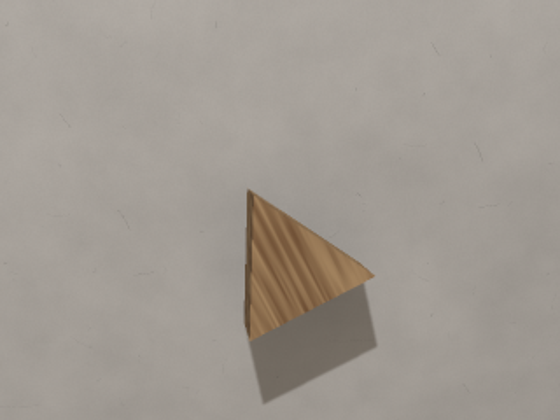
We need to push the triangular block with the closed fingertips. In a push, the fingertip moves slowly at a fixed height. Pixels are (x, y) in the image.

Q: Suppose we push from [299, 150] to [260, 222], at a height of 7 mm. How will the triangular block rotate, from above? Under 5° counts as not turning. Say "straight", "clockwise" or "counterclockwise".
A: counterclockwise
